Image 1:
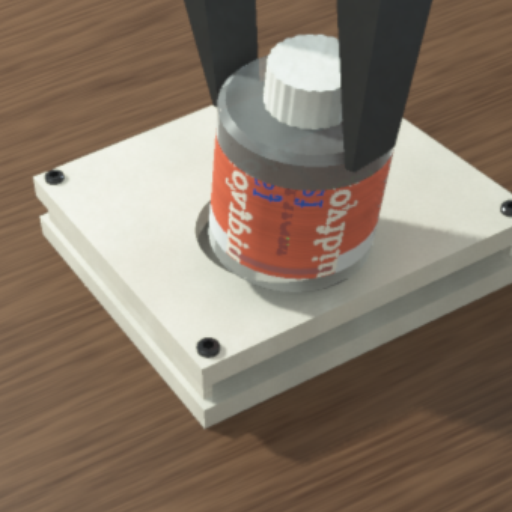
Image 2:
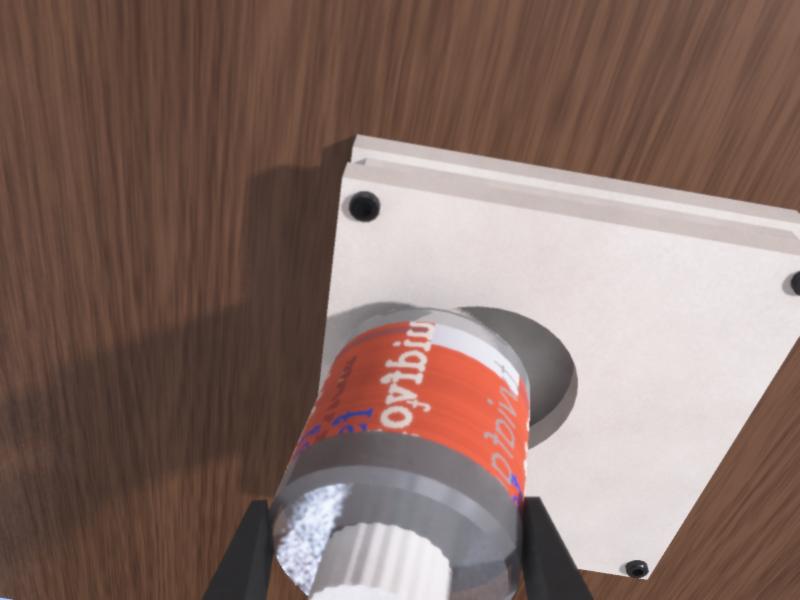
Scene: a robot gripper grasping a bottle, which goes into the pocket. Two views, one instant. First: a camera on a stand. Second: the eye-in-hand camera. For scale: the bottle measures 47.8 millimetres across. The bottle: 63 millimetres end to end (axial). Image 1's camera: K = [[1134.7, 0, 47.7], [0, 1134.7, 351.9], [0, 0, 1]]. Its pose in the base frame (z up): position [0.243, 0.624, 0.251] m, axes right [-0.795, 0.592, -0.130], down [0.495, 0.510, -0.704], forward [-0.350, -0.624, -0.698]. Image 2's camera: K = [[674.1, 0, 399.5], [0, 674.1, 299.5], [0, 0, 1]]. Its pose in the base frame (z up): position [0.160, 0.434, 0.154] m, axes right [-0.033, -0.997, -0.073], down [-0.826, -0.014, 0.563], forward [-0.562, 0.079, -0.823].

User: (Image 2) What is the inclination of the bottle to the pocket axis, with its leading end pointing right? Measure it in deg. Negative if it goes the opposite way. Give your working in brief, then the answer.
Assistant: Leading end at [430, 383]
50 mm back along its center line: [388, 562]
If it were straight, that would be at [421, 565]
The difference has a component of 33.2 px left
At about 5.46 px/mm, that's 33.2 / 5.46 = 6.1 mm
Its rear end leans asin(6.1 / 50) = 7° that way, so its leading end points right
Answer: +7
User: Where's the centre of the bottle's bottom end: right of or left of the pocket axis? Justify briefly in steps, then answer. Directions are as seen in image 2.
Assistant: Leading end at [430, 383], pocket at [473, 390]
Gap along the axis ≈ 5.5 mm
Pushed straight in, it lands at [431, 368]
Its miss has a component of 42.2 px left
Scale that way ≈ 3.98 px/mm
Offset = 42.2 / 3.98 = 10.6 mm
Answer: Left
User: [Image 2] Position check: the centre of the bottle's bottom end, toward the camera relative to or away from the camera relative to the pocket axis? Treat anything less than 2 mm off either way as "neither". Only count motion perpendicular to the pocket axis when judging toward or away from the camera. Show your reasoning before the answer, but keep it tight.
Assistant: Image 2: leading end at [430, 383], pocket at [473, 390]
Image 1: leading end at [289, 237], pocket at [279, 226]
Let g be the gap along the axis, d the offset away from image 2's camera, and s the offset to the right in image 2
s ≈ -10.6 mm
In image 2 it looks -1.7 mm out along the axis: 0.67 g + 0.74 d + 0.03 s = -1.7
In image 1 it looks 2.8 mm across the axis (right is positive): 0.7 d - 0.71 s = 2.8
Solving: g = 5.4 mm, d = -6.8 mm
Answer: Toward
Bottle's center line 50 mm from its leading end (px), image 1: [309, 102]
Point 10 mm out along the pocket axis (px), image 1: [280, 200]
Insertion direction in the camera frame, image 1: [0.13, 0.70, 0.70]
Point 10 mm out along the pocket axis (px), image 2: [474, 417]
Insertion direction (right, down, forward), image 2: [0.07, -0.56, 0.82]
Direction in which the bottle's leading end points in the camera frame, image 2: [0.19, -0.55, 0.81]
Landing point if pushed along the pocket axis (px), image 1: [288, 251]
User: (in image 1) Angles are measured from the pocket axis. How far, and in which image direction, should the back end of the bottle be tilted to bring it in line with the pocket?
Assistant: 5° to the left
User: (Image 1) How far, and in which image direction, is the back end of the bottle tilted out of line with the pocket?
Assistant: 5° to the right
